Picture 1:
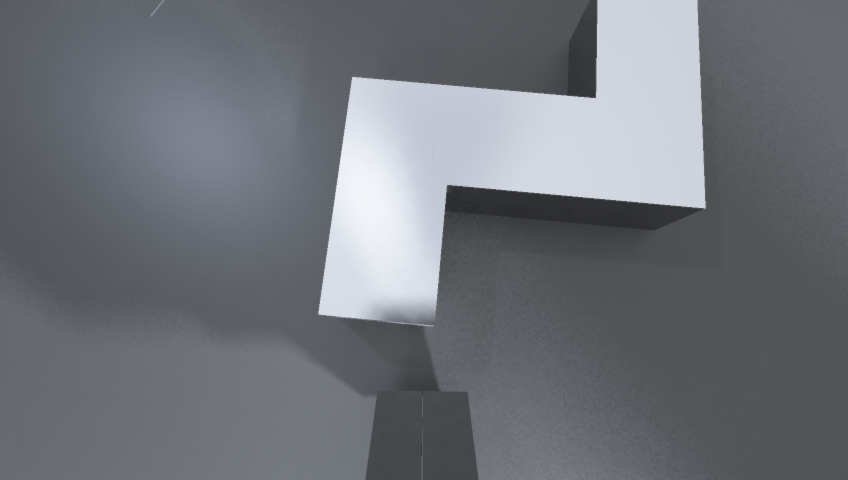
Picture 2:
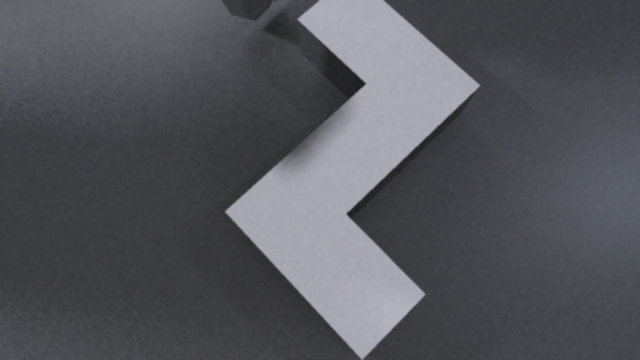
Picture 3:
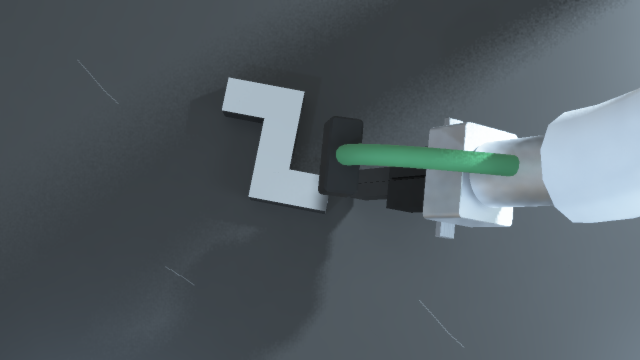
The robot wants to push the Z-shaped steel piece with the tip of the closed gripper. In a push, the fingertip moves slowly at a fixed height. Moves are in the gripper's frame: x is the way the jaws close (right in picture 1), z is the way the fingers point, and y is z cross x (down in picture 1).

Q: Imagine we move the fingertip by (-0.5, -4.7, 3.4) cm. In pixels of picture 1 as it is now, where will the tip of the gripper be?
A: (407, 198)

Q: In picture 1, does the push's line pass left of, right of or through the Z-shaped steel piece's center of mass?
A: Left of it

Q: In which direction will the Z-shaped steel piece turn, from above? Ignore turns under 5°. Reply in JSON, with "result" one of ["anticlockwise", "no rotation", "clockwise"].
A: {"result": "clockwise"}
